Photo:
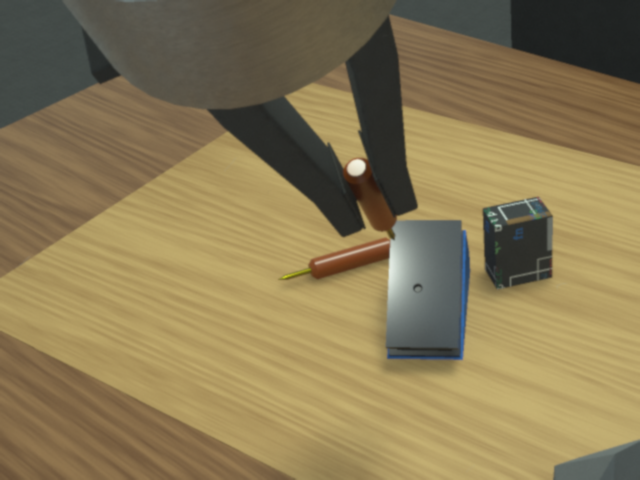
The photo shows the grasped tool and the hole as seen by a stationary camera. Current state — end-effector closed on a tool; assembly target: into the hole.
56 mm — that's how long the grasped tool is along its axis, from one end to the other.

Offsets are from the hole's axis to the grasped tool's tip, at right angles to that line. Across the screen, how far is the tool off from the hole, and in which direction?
3.4 mm to the left
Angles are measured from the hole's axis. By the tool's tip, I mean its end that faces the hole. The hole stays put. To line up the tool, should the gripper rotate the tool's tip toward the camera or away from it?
Rotate the tip 5° away from the camera.
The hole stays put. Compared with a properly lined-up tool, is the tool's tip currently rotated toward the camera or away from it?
The tip is rotated 5° toward the camera.
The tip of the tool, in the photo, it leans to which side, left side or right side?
right
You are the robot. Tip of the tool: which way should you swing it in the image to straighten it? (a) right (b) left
b
